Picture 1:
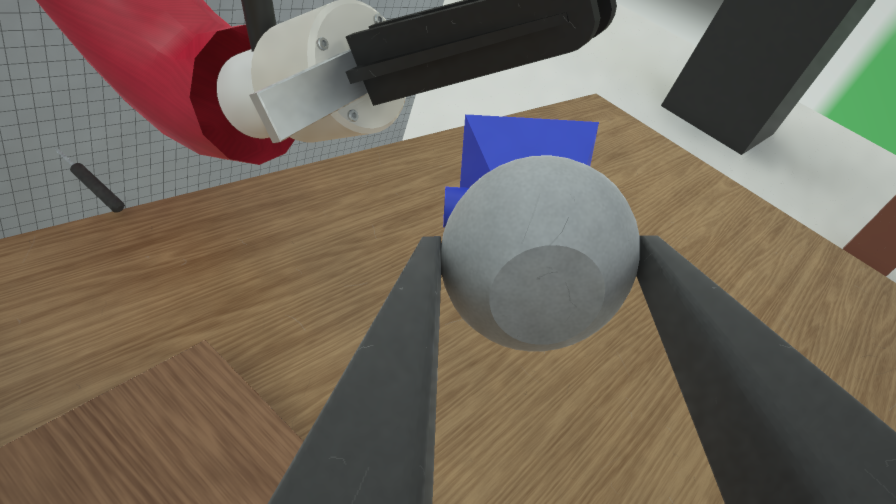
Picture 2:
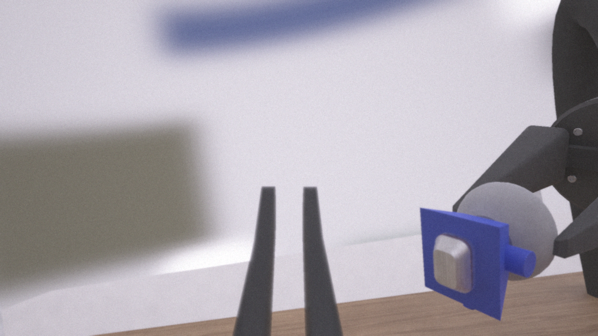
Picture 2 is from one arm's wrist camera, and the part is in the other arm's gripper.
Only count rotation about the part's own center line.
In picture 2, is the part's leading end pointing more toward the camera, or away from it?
Toward

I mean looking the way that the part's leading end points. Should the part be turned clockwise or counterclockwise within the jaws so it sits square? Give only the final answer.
Counterclockwise

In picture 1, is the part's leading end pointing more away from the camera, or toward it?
Away
